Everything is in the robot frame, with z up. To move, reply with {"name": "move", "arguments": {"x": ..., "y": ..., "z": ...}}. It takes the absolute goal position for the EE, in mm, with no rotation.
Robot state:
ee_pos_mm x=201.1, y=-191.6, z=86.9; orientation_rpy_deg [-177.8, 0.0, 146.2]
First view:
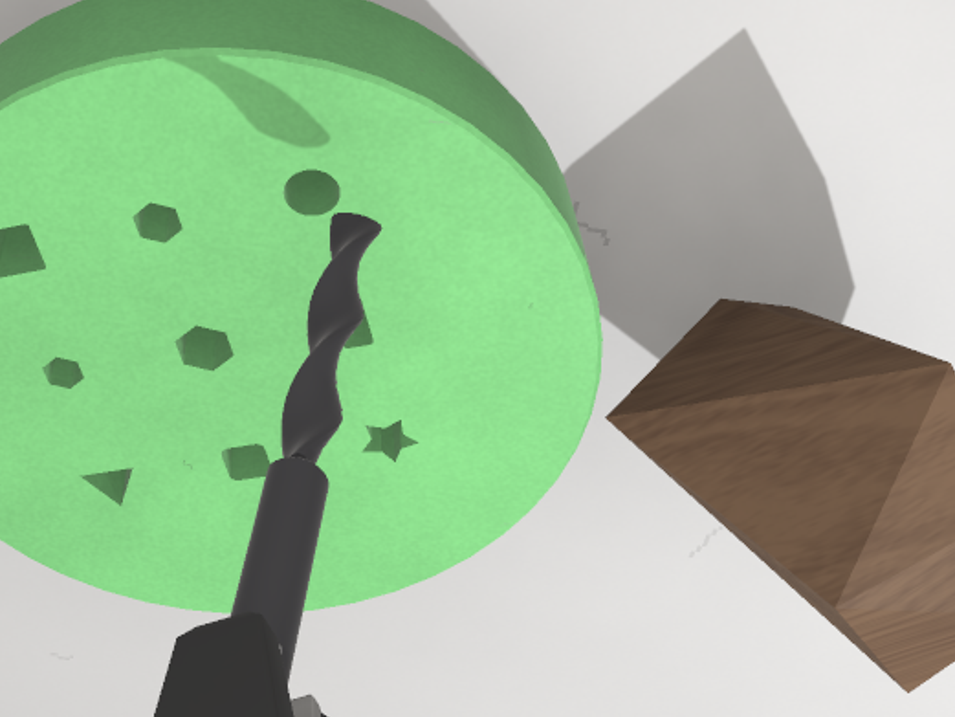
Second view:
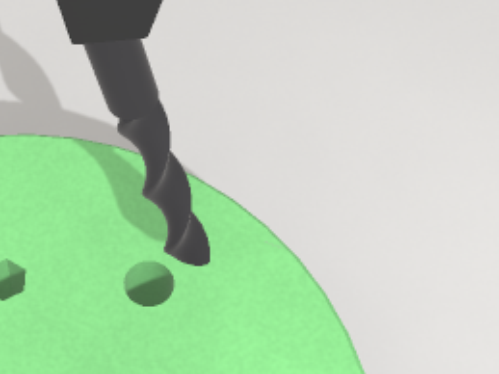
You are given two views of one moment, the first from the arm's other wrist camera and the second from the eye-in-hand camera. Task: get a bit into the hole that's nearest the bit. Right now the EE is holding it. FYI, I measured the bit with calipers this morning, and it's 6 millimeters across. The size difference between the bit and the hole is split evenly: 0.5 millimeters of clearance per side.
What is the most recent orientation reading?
[-177.8, 0.0, 146.2]
